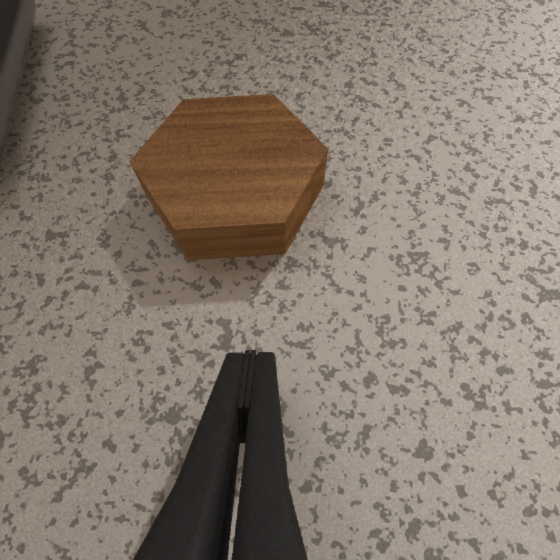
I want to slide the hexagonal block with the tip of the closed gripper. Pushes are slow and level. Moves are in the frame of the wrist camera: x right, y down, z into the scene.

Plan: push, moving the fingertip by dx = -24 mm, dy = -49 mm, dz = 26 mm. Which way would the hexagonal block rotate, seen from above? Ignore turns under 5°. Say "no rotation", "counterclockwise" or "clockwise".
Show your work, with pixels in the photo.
The push goes from (251, 366) to (187, 212).
In the photo, it goes mostly up.
The center of mass is at (232, 174). Projected to the push's height, it's at (231, 167).
The push's line passes left of the center of mass.
Pushing up, left of the center of mass, turns it clockwise.
Answer: clockwise

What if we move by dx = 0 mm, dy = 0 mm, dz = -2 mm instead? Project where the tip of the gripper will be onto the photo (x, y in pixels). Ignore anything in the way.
(251, 367)

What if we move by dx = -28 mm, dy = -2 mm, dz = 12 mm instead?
(167, 351)

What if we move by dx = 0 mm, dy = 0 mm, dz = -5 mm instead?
(250, 370)

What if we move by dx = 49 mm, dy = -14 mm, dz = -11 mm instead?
(436, 323)

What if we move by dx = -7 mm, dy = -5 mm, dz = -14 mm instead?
(220, 359)

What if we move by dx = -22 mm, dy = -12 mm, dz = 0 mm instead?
(175, 326)
